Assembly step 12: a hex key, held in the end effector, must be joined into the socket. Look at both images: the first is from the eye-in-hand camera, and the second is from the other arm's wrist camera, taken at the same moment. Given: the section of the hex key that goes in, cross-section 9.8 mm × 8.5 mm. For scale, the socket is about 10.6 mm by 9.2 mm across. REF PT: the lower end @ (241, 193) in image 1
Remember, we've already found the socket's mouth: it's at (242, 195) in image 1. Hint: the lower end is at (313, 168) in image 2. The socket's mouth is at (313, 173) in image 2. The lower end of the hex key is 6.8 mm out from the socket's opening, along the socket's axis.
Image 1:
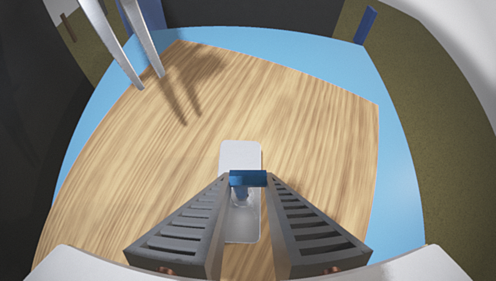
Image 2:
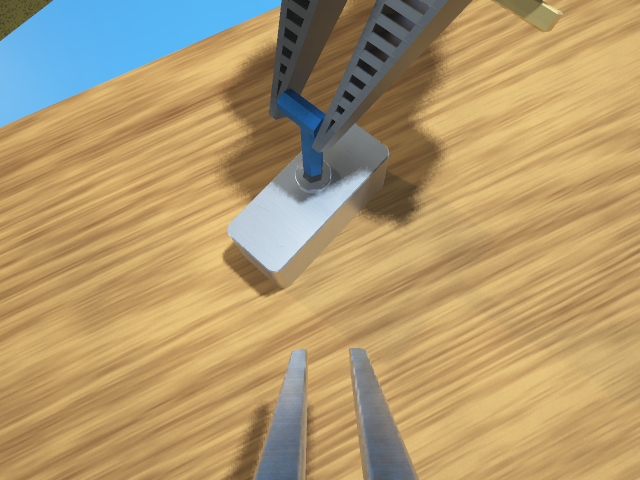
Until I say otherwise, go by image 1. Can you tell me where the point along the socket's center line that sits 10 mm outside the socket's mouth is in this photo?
(242, 192)
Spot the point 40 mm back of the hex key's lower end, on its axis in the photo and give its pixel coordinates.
(239, 179)
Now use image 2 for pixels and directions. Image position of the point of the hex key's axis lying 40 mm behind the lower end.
(311, 121)
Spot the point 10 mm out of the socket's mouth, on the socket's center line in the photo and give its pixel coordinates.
(311, 164)
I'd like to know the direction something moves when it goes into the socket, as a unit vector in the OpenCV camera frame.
[0.05, 0.30, 0.95]
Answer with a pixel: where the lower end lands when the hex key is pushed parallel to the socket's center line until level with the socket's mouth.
(314, 174)
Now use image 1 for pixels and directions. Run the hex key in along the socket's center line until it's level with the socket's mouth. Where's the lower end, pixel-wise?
(241, 195)
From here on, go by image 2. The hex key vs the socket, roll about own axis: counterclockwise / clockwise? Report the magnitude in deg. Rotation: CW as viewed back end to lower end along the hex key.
counterclockwise, 2°
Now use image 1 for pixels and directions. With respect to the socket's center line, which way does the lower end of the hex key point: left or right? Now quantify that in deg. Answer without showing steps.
right, 2°
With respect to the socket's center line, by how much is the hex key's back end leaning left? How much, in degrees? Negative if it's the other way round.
2
